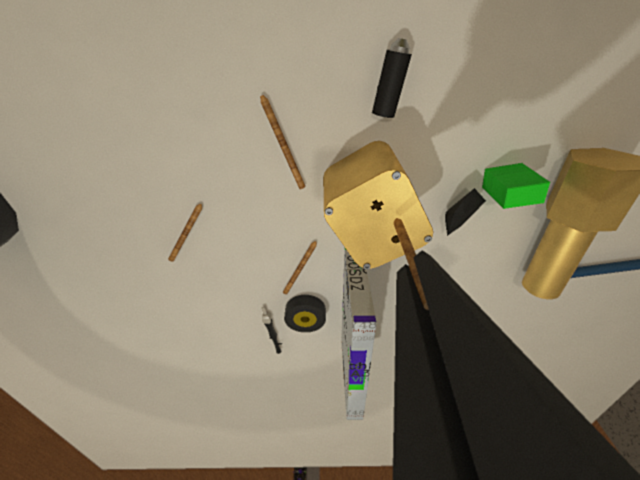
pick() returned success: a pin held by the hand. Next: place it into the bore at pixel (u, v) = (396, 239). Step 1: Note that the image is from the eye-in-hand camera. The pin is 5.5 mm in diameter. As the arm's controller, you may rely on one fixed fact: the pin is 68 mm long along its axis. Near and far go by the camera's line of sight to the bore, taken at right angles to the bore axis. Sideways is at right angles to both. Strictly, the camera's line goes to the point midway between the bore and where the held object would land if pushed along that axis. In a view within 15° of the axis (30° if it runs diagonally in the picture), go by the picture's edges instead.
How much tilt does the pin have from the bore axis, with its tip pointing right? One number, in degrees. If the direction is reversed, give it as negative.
0
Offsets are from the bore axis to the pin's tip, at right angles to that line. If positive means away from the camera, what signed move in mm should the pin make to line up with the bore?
+17.5 mm
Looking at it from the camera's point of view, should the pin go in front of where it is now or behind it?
behind
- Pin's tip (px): (396, 219)
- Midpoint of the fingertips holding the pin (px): (412, 262)
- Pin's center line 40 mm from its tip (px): (413, 262)
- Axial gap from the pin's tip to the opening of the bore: 4.6 mm
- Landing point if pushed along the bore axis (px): (395, 215)
